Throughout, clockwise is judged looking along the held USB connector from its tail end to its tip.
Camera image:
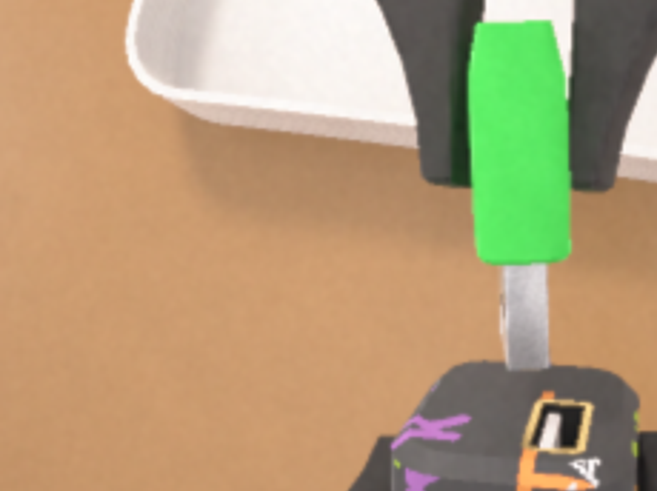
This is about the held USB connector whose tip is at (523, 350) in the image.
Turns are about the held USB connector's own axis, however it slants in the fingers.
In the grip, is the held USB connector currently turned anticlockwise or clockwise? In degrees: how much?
anticlockwise, 25°
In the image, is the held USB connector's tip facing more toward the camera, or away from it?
away
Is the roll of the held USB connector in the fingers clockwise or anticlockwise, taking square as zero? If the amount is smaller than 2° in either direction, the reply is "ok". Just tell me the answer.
anticlockwise
